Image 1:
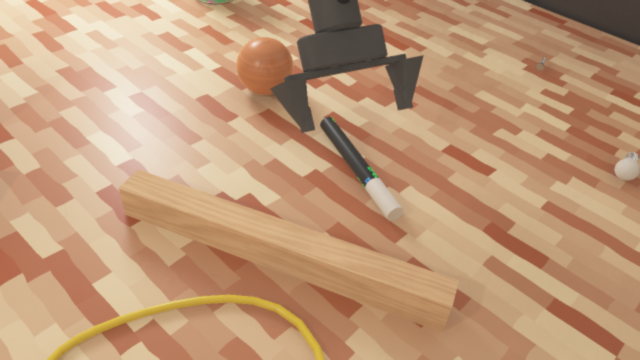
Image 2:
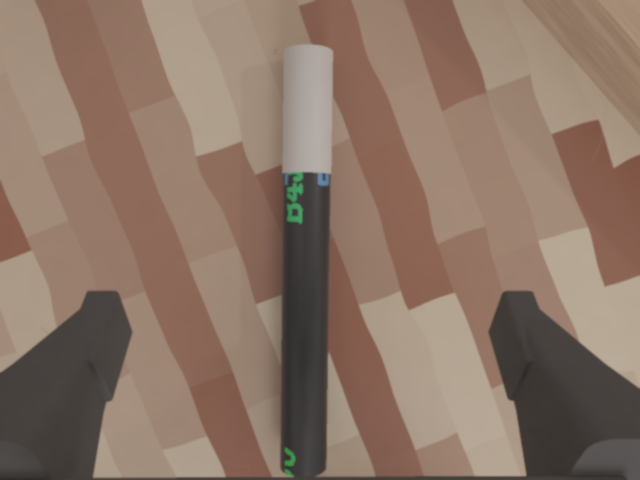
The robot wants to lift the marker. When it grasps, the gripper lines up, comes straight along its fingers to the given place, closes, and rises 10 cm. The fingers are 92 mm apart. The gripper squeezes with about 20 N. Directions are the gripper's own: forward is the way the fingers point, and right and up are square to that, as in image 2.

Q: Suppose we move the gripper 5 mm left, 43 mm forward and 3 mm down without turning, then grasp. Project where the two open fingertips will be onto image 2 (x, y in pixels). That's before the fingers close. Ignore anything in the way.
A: [147, 208] and [443, 209]

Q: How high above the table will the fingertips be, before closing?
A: 21 mm

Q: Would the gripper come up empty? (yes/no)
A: yes

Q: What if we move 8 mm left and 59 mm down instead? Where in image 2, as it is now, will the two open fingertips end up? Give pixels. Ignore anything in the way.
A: [143, 428] and [428, 427]
